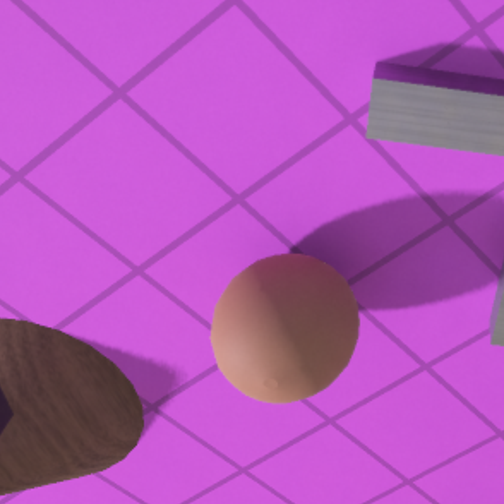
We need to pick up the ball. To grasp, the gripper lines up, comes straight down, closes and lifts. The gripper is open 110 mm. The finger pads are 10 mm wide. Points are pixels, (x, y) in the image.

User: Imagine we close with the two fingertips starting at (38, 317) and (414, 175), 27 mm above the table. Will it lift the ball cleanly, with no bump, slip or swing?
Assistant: No.
